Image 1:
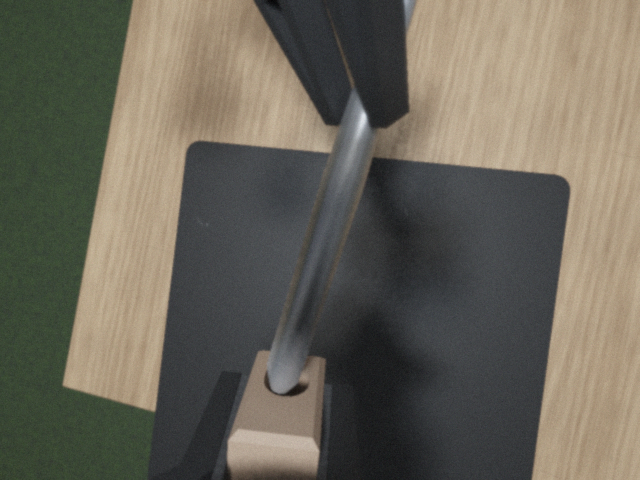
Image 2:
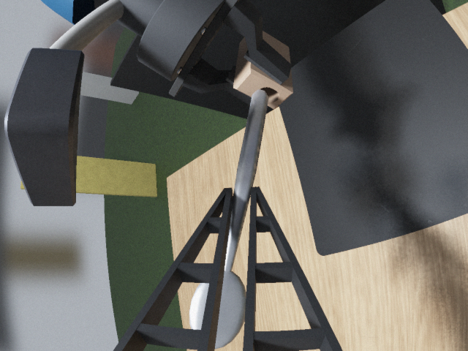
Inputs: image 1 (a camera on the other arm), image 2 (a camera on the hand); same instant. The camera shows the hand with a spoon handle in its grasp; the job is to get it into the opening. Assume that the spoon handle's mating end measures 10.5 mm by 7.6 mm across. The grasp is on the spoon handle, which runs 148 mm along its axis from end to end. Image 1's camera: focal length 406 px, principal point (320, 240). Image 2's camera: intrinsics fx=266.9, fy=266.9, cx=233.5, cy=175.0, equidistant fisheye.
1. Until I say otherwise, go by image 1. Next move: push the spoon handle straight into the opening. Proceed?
Not yet. Tilt the spoon handle's tail end 11 deg to the left, pivoting on its leading end. Roll it 20 deg clockwise, as seen from its tail end. Shift the spoon handle 2.1 mm to the right and 6.6 mm away from the viewer. Then push it straight in.

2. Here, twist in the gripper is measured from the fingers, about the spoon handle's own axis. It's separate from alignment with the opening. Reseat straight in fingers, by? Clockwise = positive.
-17°

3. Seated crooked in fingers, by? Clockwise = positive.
+17°
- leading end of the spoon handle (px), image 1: (278, 384)
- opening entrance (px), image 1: (287, 377)
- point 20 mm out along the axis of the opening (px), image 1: (293, 311)
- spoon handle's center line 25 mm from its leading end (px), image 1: (305, 298)
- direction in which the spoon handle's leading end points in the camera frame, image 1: [-0.28, 0.90, 0.33]
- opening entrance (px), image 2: (268, 95)
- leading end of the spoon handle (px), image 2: (261, 92)
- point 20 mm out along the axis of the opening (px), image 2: (268, 117)
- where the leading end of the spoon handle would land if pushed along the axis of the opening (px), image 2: (261, 89)
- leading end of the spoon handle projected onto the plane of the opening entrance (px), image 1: (278, 394)

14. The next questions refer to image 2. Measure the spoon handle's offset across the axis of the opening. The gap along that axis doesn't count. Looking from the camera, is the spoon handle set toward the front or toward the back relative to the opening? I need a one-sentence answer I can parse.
It is set toward the front.

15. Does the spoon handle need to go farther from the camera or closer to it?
Farther from the camera, by 5.1 mm.
